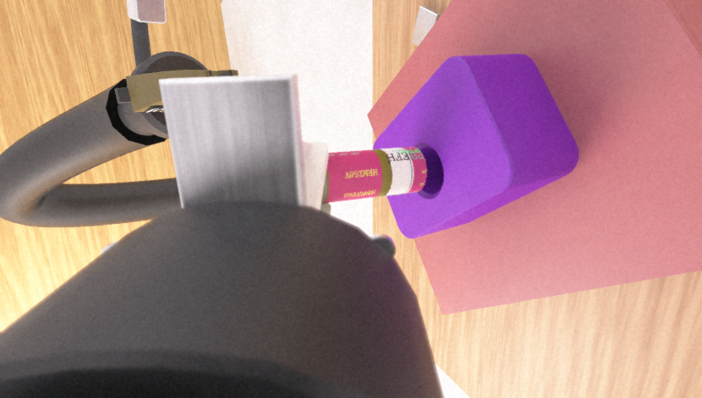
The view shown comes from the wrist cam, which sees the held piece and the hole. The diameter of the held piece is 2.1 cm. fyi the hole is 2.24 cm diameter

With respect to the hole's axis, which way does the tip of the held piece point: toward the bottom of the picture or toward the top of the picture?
down

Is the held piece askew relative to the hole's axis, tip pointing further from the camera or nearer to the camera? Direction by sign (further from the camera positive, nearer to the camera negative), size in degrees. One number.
-3

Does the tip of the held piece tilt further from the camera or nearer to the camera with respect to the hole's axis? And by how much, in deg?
3° nearer

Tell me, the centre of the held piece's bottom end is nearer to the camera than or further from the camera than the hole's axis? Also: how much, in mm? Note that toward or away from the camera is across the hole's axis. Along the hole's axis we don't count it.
1.1 mm further

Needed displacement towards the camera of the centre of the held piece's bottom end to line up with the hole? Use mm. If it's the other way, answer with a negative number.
1.1

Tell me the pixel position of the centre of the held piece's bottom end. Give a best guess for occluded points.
(414,169)

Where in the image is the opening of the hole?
(424,171)

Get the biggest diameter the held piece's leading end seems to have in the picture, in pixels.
45

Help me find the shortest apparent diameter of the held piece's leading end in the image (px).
25

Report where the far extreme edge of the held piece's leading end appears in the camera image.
(402,171)

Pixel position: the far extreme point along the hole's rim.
(410,173)

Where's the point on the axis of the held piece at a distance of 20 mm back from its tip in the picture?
(375,173)

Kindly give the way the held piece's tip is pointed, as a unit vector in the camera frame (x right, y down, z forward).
[0.91, -0.11, 0.39]

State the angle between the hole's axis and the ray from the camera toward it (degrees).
53

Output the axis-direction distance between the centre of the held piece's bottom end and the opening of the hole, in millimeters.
4.8

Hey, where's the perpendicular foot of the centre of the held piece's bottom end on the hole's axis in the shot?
(416,173)

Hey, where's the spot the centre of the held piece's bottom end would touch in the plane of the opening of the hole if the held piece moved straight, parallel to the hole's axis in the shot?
(422,167)

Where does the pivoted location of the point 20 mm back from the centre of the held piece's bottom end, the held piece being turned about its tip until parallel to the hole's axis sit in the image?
(377,176)
